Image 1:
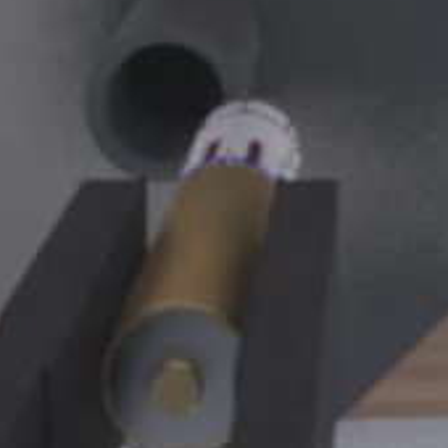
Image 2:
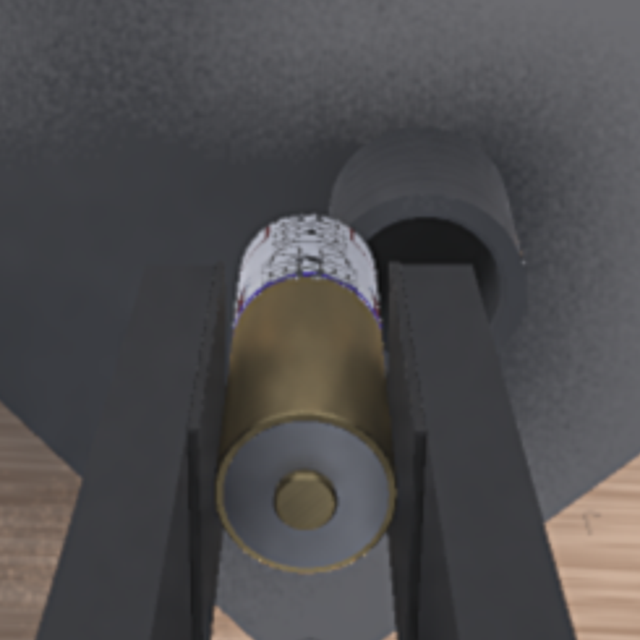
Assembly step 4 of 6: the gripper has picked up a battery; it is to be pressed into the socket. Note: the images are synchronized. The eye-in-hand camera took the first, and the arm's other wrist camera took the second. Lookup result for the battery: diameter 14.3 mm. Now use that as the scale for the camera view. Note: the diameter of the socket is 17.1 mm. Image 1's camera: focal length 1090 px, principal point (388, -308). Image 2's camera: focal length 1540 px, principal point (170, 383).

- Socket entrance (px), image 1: (164, 103)
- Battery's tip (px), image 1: (247, 151)
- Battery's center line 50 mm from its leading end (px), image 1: (177, 381)
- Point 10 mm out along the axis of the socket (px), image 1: (152, 131)
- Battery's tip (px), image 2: (307, 277)
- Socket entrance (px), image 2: (423, 291)
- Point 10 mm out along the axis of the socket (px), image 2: (425, 324)
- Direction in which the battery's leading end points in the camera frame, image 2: [0.08, -0.40, 0.91]
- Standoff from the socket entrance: 7.2 mm
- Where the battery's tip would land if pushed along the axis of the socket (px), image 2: (310, 254)
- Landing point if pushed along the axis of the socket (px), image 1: (252, 130)
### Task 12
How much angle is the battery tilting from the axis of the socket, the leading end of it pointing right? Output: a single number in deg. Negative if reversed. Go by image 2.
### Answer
-2
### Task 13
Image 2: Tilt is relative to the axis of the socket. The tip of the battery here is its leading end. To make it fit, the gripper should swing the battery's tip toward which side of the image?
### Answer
Right
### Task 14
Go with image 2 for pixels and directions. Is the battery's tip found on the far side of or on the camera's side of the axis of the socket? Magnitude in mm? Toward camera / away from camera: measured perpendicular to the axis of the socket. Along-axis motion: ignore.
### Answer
Camera's side, 4.0 mm
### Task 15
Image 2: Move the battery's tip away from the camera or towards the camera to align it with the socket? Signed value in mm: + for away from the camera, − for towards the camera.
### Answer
4.0
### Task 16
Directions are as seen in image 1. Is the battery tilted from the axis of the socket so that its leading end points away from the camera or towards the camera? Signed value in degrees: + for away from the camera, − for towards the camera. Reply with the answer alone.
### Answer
-1
